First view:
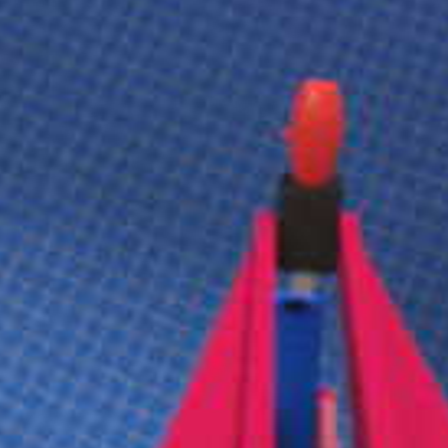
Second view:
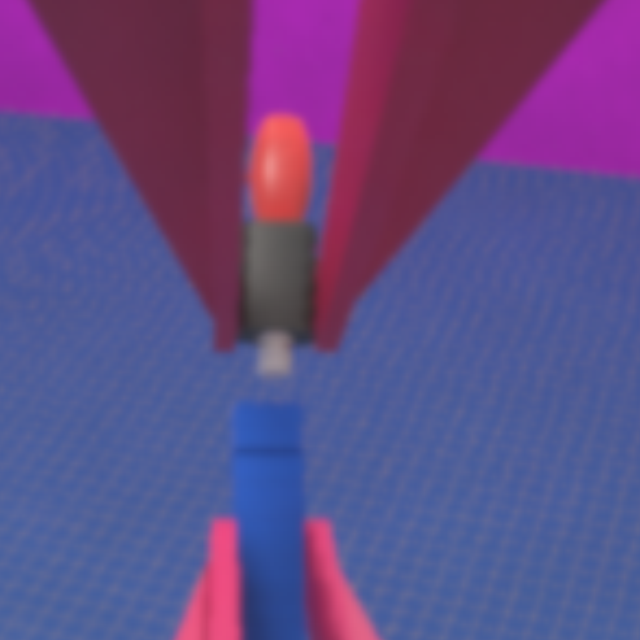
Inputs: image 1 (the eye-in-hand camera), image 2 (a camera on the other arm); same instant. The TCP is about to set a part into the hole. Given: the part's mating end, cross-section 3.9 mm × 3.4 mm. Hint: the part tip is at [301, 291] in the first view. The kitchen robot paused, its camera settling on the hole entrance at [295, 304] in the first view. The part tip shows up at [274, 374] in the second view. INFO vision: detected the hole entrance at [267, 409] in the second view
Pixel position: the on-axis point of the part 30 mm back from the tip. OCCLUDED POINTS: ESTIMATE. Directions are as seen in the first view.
[318, 108]

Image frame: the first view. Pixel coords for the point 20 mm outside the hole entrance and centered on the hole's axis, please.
[300, 188]

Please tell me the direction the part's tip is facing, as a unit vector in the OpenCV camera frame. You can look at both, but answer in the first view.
[-0.06, 0.98, 0.19]

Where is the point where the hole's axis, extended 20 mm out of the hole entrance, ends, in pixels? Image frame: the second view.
[265, 253]

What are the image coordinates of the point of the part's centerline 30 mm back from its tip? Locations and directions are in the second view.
[282, 147]

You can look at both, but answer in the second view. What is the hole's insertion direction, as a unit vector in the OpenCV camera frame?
[0.00, 0.93, -0.37]

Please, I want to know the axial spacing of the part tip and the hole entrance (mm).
3.6 mm

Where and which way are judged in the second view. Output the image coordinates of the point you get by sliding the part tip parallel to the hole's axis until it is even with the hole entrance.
[274, 404]

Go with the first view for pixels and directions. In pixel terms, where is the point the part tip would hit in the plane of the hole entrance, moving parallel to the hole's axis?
[300, 311]

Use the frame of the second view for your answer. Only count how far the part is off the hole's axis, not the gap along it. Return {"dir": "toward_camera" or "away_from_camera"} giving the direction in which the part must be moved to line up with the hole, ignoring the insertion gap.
{"dir": "away_from_camera"}

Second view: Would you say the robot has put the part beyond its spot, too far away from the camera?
No

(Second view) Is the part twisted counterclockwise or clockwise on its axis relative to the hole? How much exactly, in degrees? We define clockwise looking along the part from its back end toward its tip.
Unclear from this view: probably between 51.0° clockwise and 11.0° counterclockwise. A closer look or another angle would help.

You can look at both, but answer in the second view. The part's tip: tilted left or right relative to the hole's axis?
Left

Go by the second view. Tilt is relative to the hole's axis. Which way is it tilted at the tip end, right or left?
left

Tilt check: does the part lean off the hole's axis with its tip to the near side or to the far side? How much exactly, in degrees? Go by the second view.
Near side, 1.6°

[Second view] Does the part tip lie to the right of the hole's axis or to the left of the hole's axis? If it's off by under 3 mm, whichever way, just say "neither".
neither
